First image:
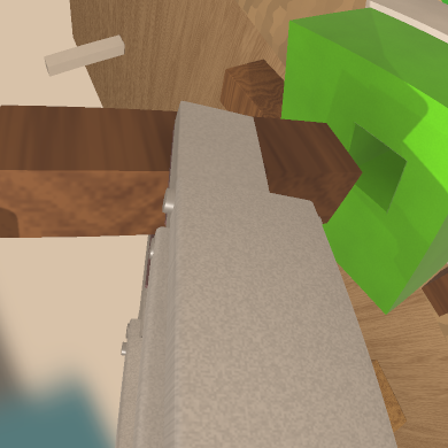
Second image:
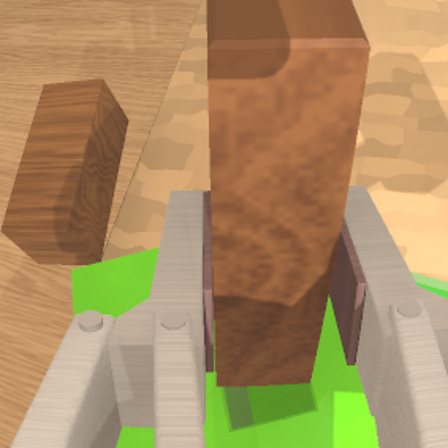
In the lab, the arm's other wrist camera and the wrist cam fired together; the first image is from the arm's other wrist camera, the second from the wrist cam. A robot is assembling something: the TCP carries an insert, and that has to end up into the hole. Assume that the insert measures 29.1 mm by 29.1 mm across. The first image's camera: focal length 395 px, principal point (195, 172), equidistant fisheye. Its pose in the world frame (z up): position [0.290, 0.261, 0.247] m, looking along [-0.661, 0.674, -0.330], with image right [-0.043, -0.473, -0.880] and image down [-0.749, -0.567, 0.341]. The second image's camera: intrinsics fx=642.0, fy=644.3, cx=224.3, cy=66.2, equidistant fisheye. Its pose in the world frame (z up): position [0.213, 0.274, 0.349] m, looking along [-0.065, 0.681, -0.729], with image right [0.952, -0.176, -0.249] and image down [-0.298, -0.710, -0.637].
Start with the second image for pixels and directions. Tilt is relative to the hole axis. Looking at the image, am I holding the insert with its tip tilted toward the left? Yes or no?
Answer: Yes
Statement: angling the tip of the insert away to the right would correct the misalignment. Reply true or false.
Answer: true
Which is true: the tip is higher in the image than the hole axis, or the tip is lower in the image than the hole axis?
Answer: Higher
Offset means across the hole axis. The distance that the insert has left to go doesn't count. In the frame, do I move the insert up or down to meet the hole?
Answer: down
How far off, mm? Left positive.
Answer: -3.5 mm
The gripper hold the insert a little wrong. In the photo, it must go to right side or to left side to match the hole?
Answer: Left side
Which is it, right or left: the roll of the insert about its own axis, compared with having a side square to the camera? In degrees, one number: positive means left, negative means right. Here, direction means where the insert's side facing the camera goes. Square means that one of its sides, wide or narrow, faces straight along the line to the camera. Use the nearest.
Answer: -7.1
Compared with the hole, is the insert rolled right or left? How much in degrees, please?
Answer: 7.2° left
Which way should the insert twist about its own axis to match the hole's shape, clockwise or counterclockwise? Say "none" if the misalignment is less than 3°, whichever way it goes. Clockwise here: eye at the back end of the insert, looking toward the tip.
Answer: Counterclockwise
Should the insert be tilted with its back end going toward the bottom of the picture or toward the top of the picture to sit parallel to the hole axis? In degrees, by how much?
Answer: 14.6° down
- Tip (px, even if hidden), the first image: (329, 173)
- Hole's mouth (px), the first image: (370, 168)
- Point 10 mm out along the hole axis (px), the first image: (355, 176)
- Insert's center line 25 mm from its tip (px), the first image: (279, 172)
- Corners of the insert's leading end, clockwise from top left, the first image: (328, 127), (361, 172), (329, 219), (302, 173)
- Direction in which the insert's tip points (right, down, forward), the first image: [0.93, 0.01, 0.36]
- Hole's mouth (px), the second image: (264, 380)
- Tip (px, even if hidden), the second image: (260, 348)
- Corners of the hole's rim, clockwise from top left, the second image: (216, 351), (295, 331), (315, 408), (231, 429)
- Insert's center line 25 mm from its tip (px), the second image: (263, 305)
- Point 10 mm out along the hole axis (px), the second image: (258, 373)
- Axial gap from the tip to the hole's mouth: 22.8 mm
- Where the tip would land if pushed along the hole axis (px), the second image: (273, 365)
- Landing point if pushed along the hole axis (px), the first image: (365, 155)
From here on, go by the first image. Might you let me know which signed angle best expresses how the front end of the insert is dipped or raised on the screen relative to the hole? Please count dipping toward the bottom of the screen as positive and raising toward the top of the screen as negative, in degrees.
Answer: +19.2°
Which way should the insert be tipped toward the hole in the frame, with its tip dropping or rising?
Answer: rising
